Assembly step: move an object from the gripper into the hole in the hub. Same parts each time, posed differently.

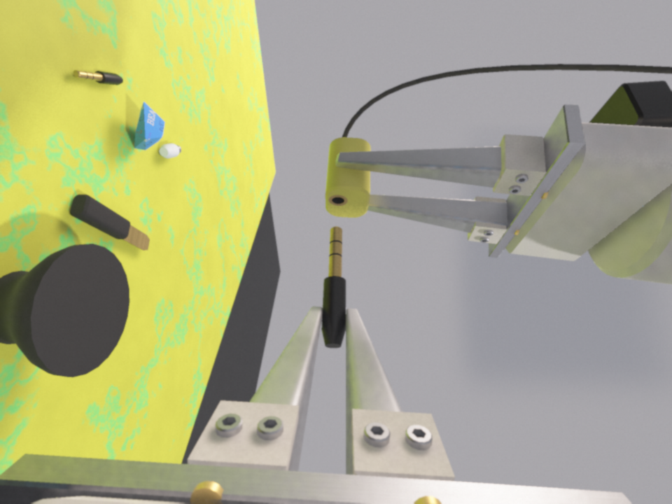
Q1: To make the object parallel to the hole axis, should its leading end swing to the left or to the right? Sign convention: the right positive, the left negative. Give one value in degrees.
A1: +2

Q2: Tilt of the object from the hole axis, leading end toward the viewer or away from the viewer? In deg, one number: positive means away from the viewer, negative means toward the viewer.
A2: +6

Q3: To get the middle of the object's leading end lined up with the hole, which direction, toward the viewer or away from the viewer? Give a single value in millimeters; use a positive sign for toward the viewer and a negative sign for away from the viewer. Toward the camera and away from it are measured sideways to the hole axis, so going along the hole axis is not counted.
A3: 0.0

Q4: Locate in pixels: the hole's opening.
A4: (338, 200)

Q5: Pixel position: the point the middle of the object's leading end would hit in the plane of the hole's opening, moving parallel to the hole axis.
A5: (338, 200)

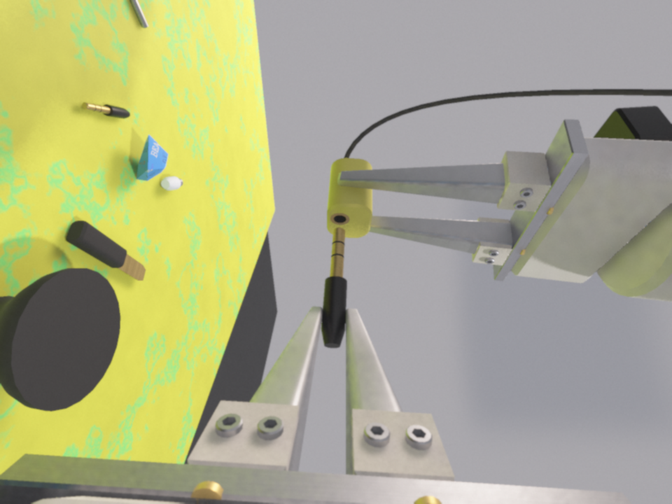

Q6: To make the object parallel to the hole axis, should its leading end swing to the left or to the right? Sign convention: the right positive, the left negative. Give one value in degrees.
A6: 0

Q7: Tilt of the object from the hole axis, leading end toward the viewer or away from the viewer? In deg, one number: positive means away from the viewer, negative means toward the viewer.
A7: 0

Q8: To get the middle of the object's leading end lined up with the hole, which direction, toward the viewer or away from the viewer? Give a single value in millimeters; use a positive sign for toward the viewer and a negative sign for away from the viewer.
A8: 0.0

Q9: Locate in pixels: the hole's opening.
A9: (339, 219)

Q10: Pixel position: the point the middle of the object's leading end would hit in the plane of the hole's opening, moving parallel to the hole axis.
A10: (339, 219)

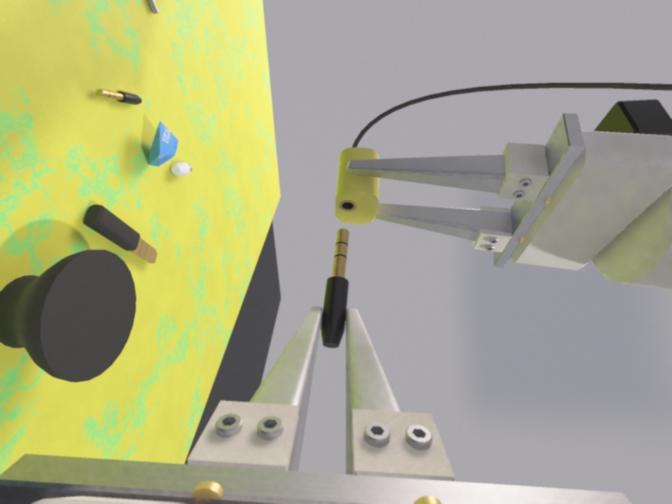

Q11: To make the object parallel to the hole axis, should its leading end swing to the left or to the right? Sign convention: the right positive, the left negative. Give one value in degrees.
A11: -2

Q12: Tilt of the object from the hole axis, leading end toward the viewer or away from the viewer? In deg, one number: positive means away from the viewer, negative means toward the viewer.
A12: +3

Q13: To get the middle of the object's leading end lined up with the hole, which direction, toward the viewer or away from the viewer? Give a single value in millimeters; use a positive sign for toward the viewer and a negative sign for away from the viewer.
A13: -3.6

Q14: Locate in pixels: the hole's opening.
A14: (347, 205)

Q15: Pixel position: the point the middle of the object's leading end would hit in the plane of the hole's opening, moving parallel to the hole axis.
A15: (345, 201)
